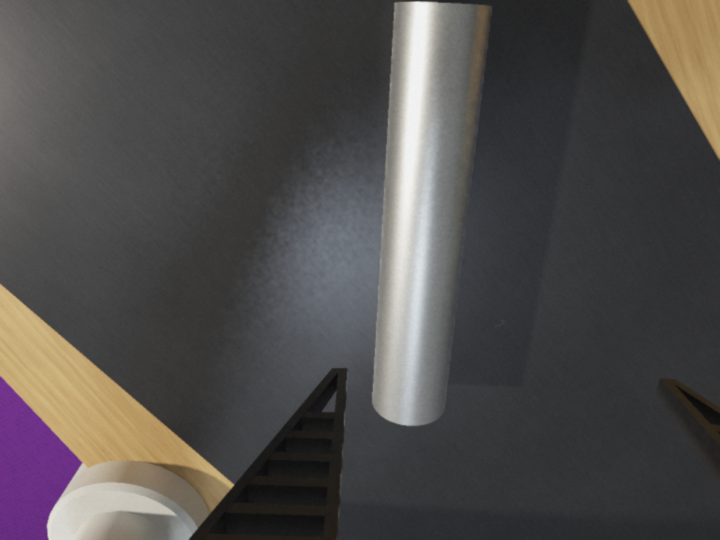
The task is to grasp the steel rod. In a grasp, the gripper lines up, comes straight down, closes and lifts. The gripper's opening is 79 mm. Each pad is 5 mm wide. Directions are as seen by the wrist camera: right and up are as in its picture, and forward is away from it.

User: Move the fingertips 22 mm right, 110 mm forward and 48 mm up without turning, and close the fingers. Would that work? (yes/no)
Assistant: no
